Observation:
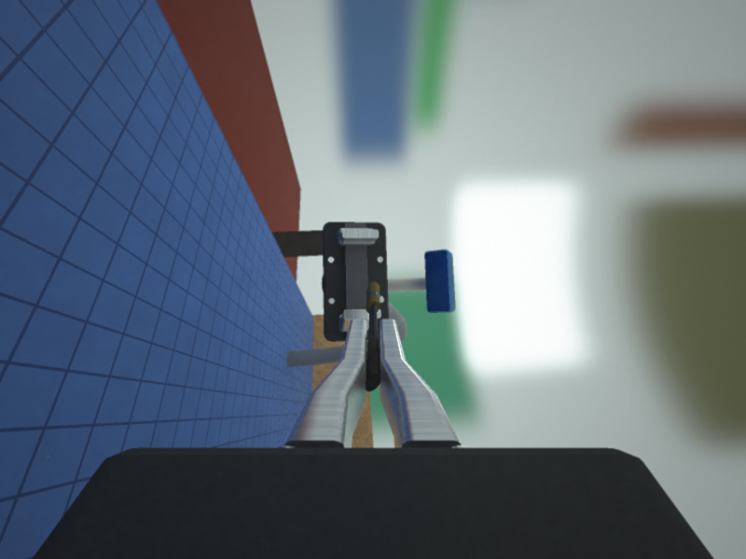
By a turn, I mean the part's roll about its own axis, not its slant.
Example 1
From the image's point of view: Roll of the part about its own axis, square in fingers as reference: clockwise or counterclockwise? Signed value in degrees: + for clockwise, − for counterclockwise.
19
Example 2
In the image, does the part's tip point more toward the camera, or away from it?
away
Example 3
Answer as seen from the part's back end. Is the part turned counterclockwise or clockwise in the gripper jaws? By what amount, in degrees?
clockwise, 19 deg
